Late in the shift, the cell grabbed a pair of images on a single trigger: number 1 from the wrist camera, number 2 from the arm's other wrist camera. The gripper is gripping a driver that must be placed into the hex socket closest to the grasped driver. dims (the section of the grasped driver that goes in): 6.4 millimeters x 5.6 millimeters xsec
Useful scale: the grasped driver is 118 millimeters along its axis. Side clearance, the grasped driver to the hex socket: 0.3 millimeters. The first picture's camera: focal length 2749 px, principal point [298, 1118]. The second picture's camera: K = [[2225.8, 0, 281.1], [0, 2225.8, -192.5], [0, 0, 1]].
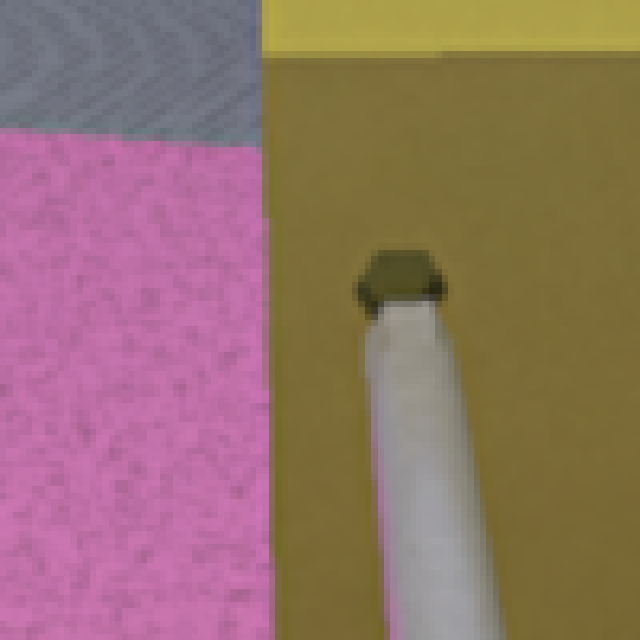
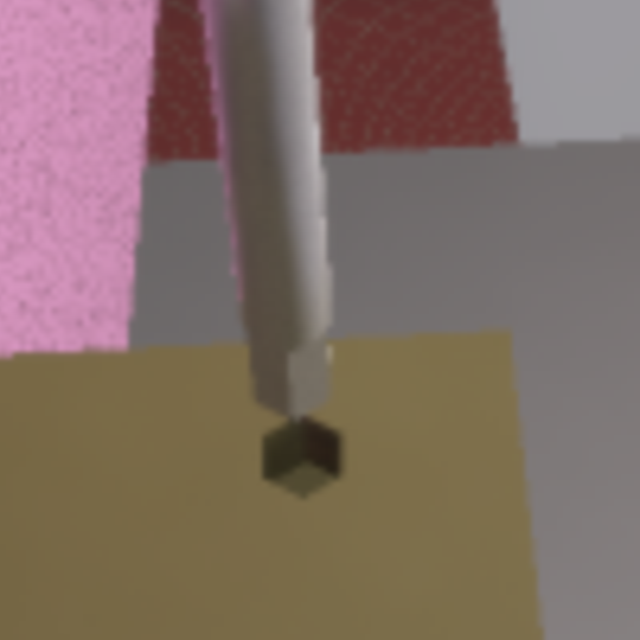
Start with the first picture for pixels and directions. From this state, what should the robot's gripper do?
It's lined up and straight, so slide it straight in.

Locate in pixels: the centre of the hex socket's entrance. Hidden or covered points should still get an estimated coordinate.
[401, 290]

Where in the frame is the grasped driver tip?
[407, 339]

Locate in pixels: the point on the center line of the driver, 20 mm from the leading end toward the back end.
[420, 437]

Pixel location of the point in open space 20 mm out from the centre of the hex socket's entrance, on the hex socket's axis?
[412, 379]

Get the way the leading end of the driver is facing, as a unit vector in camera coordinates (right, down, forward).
[-0.01, -0.56, 0.83]

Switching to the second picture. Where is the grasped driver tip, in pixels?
[292, 384]

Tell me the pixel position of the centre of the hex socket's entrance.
[302, 455]

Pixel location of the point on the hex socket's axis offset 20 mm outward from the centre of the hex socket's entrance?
[290, 315]

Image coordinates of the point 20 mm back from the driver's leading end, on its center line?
[277, 231]

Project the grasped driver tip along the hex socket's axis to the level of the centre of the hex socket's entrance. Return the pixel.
[299, 456]

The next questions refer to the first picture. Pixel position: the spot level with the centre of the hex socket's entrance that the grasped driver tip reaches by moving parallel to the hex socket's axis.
[401, 294]

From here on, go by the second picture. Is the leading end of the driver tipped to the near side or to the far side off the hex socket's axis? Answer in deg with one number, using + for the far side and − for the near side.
0

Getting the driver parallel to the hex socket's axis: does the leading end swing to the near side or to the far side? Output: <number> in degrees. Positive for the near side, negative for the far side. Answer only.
0
